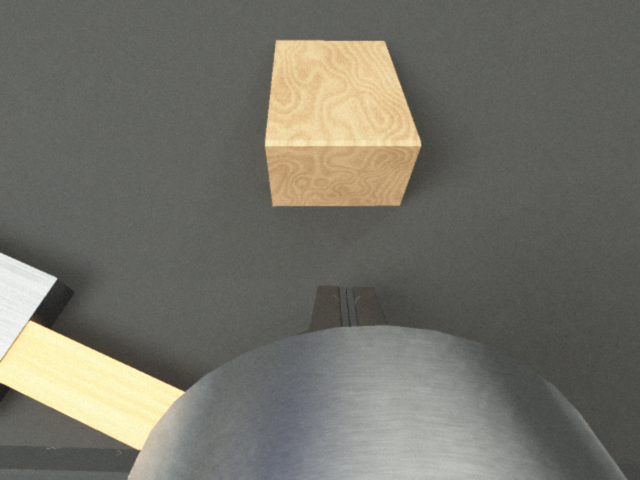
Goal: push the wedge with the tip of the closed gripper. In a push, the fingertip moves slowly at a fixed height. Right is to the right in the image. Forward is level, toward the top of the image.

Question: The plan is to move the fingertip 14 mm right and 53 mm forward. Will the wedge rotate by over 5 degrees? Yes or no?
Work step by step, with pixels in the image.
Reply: The push goes from (344, 306) to (382, 158).
In the image, it goes mostly up.
The center of mass is at (335, 121). Projected to the push's height, it's at (336, 115).
The push's line passes right of the center of mass.
Pushing up, right of the center of mass, turns it counterclockwise.
Answer: Yes
